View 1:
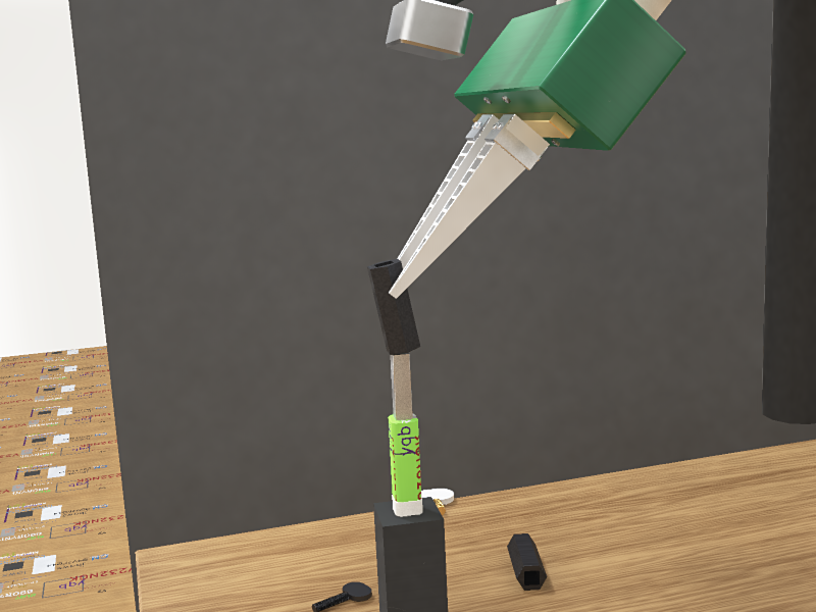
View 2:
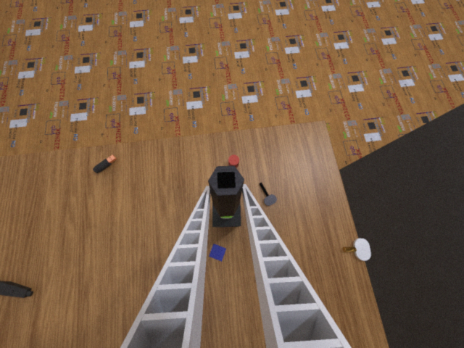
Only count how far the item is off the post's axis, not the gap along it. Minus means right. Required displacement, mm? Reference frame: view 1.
2 mm

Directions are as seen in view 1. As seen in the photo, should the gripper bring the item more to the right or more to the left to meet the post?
It should bring it more to the left.

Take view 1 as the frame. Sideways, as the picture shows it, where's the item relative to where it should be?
Too far right

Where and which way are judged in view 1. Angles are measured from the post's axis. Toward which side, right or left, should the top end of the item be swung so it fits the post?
right
